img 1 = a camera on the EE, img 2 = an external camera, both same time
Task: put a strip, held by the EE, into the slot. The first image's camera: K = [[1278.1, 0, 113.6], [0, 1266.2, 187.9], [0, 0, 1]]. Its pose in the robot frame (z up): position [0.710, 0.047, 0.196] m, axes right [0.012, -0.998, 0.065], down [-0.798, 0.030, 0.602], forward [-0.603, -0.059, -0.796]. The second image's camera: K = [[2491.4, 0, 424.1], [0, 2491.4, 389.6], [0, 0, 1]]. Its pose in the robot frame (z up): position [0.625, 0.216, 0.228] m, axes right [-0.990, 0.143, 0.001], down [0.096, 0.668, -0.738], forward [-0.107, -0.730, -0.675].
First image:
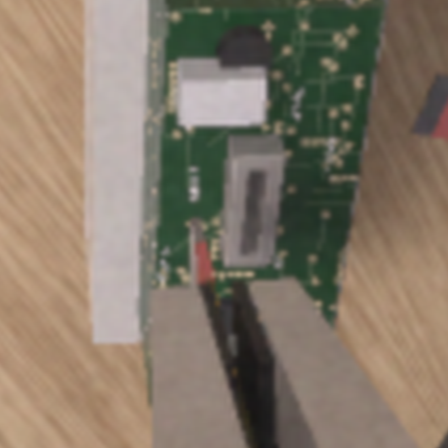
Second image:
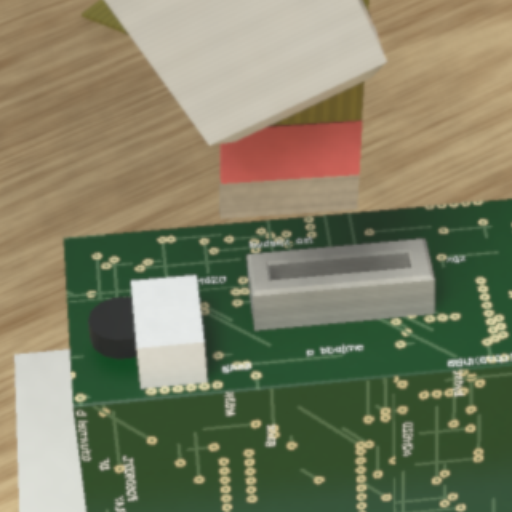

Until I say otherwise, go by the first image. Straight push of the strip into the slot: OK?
Not yet. Tilt the strip's back end 2° left and 5° to the near side, pivoting on its leading end. Roll it 4° clockwise, as seen from its back end. Move the strip 8.5 mm right and 8.0 mm to the far side. Then push it straight in.
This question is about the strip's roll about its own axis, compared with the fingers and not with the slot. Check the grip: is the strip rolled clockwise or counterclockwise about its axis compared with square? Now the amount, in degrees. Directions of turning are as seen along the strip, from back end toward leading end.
0°
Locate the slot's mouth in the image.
[254, 214]
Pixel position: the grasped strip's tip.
[195, 258]
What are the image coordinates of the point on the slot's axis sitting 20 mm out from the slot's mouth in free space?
[279, 315]
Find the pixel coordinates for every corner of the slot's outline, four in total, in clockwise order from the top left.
[249, 170], [268, 170], [259, 255], [240, 256]
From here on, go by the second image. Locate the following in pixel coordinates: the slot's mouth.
[340, 264]
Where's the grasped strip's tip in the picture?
[288, 210]
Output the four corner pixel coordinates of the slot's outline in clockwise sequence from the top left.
[268, 263], [408, 250], [411, 265], [271, 278]
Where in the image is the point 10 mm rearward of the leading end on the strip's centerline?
[292, 122]
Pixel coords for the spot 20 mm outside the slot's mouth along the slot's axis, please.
[335, 106]
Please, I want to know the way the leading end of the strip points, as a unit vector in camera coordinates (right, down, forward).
[-0.07, 0.78, 0.62]
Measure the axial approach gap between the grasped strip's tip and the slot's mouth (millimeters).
15.6
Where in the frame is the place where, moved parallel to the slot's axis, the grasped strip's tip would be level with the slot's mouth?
[293, 333]
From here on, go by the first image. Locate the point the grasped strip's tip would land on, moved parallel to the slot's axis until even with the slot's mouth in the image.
[181, 181]
